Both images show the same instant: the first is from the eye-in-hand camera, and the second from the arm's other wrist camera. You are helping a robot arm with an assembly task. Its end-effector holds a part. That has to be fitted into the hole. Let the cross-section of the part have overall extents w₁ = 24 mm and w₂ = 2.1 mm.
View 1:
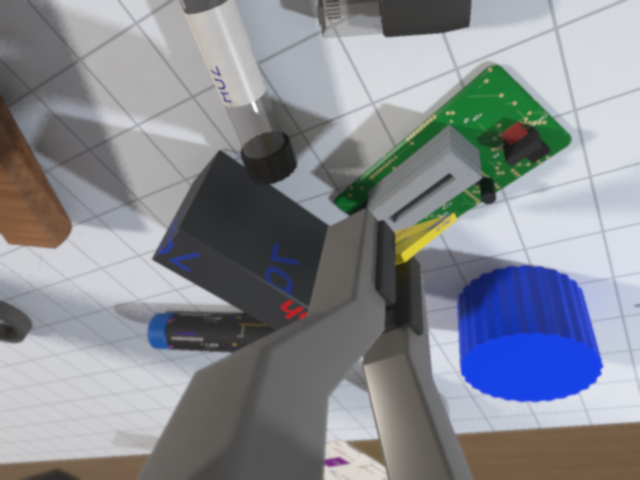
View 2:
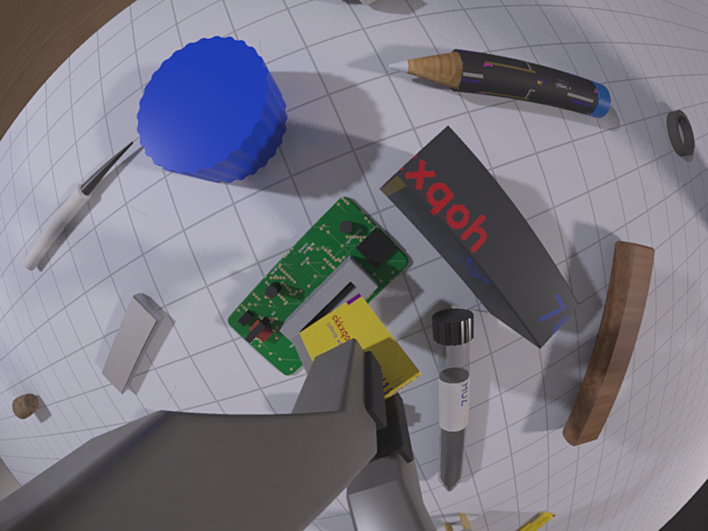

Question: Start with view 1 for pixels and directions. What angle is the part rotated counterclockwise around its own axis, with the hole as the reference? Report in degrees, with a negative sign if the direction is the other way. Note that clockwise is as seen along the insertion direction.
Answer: -15
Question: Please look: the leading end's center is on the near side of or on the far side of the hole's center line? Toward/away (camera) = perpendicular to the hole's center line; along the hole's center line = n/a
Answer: far side
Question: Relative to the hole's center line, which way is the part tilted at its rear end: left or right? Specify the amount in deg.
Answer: left, 24°
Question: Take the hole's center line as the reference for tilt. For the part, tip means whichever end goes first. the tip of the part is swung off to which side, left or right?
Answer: right
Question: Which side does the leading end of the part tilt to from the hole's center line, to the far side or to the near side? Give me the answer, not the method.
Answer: far side
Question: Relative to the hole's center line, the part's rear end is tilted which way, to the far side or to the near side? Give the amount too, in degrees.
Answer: near side, 24°
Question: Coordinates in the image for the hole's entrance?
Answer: x=420, y=199
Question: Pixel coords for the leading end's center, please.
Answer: x=417, y=228
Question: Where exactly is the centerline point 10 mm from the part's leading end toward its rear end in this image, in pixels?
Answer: x=402, y=239
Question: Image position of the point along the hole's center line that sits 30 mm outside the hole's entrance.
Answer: x=418, y=276
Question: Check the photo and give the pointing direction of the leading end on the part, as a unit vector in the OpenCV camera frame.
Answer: [0.57, -0.32, 0.76]
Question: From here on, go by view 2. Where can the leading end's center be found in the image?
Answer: x=326, y=317
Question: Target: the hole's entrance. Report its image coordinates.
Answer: x=327, y=310
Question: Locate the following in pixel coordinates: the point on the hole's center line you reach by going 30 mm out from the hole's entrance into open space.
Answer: x=319, y=347
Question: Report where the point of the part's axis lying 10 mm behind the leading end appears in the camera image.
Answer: x=339, y=340
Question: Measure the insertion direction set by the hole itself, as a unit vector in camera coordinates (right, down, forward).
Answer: [-0.02, -0.15, 0.99]
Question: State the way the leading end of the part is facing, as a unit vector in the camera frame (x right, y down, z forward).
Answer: [-0.42, -0.50, 0.76]
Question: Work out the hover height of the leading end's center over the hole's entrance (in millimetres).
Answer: 11.0 mm
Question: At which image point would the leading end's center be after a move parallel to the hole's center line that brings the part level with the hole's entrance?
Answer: x=328, y=306
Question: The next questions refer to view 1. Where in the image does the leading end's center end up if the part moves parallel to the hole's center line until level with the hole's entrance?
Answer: x=418, y=202
